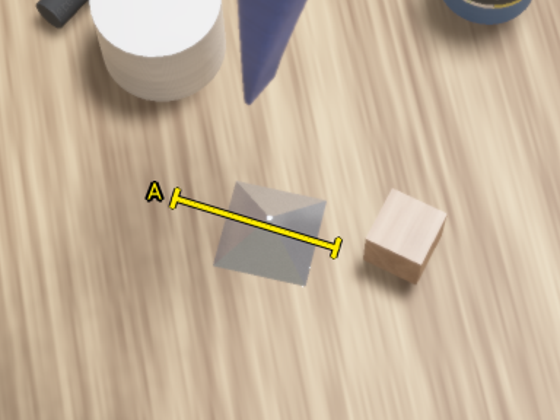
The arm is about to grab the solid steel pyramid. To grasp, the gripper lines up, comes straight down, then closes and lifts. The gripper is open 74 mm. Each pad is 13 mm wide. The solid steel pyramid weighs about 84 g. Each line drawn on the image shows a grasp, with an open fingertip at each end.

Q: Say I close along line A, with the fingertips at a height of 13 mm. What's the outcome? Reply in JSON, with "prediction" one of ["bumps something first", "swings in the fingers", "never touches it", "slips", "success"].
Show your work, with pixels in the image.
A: Open fingertips: [175, 198] and [336, 248]
Way in: clear.
The fingers overlap it by 4 mm from their tips.
They meet a corner or a slope.
That's too steep for friction to hold.
Answer: {"prediction": "slips"}
